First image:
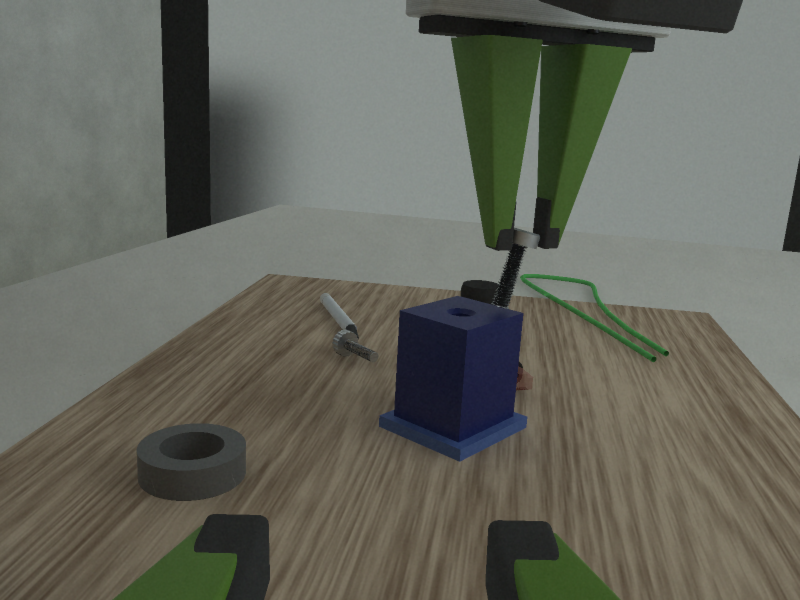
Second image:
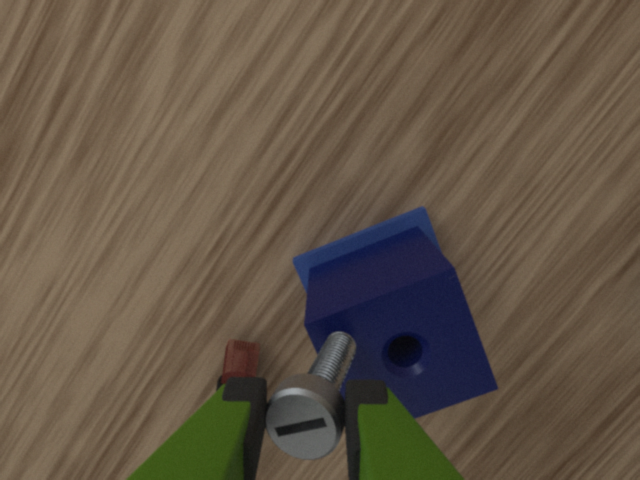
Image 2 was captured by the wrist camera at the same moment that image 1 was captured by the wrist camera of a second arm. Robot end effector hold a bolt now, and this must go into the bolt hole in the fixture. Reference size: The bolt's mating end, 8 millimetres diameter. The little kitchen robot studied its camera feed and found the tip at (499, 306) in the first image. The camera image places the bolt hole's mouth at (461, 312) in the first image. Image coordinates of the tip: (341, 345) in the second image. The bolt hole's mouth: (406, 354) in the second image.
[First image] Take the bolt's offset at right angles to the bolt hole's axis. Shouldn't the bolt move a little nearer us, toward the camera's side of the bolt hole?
Yes
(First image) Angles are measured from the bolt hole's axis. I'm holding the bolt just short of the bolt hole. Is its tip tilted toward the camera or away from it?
Toward the camera.
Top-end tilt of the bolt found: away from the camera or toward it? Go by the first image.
The top end is tilted 9° away from the camera.
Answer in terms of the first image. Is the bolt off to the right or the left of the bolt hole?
It's off to the right.
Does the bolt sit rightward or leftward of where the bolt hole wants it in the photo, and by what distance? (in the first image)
Rightward, 16.2 mm
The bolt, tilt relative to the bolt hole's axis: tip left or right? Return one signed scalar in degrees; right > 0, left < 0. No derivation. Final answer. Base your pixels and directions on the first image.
-12
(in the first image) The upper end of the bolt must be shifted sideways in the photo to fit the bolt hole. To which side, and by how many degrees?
Left, 12°
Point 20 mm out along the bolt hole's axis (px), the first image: (464, 266)
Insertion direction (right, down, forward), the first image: [-0.05, 0.96, 0.26]
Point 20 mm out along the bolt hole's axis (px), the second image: (421, 398)
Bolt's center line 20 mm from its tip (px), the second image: (320, 387)
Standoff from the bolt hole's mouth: 2.4 mm
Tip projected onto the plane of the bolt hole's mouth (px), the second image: (341, 341)
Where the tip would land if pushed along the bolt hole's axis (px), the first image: (499, 311)
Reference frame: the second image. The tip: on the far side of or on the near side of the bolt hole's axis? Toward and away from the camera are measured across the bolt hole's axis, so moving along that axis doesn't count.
Near side
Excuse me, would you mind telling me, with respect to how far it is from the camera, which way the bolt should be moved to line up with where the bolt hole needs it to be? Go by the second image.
Farther from the camera
